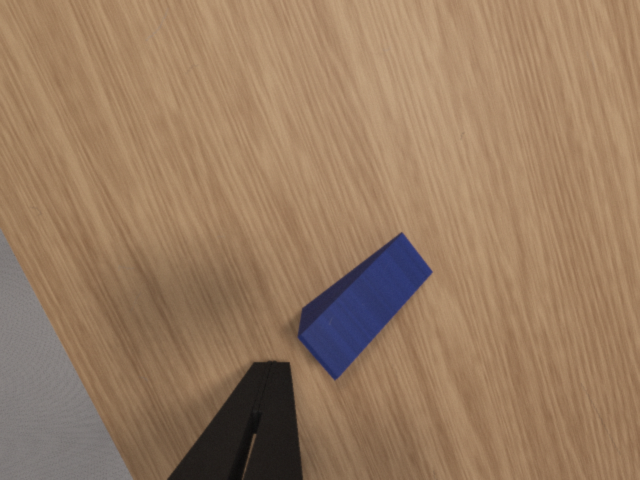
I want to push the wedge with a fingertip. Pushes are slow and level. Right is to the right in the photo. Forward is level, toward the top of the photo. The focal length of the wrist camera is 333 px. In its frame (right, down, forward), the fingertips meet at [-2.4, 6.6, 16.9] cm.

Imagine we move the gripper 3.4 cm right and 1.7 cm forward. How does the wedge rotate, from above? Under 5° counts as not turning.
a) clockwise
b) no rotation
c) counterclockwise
c

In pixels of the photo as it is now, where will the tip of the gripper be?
[339, 337]

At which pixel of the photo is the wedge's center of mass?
[354, 308]
